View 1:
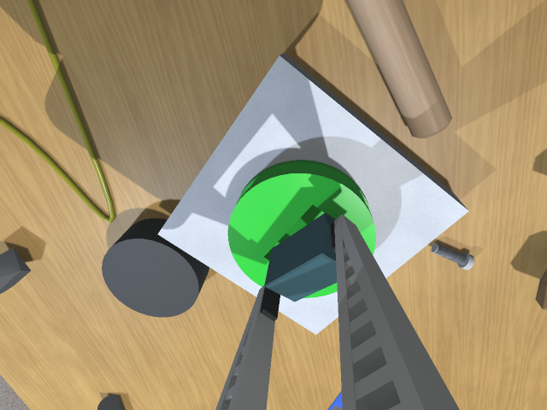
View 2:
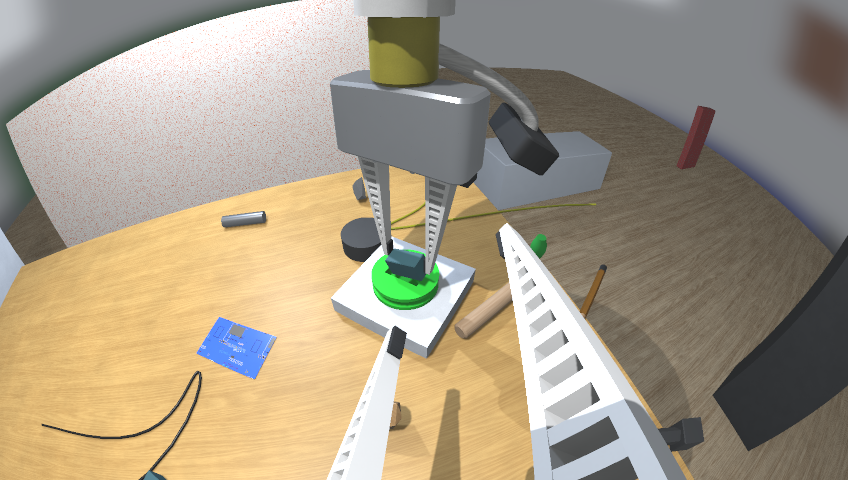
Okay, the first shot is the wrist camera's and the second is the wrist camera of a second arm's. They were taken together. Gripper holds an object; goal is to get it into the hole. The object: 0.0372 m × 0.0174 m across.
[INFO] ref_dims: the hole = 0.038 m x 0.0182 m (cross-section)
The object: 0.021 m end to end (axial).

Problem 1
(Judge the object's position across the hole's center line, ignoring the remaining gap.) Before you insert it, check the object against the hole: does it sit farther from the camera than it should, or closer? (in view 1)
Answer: Closer
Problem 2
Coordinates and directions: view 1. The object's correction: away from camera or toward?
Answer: Away from the camera.
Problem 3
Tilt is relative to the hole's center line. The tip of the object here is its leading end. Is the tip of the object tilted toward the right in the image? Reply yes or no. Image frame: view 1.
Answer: yes
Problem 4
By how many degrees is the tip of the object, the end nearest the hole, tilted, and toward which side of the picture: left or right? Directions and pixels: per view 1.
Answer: 3.4° to the right
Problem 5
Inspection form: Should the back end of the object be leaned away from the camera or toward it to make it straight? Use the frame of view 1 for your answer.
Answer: The back end should be leaned 19.8° toward the camera.
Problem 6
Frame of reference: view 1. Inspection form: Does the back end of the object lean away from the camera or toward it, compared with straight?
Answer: The back end leans 19.8° away from the camera.
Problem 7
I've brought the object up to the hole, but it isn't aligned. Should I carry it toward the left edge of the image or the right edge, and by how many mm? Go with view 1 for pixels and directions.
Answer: The left edge, 4.3 mm
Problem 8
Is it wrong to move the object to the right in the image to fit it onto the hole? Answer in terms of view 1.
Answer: Yes
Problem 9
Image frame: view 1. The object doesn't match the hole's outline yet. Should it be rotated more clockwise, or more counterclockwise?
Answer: It should be rotated more counterclockwise.
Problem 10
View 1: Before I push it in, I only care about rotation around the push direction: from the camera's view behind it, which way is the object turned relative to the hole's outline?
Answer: Clockwise
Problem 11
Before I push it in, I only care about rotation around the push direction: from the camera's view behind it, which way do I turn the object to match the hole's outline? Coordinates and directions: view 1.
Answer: Counterclockwise
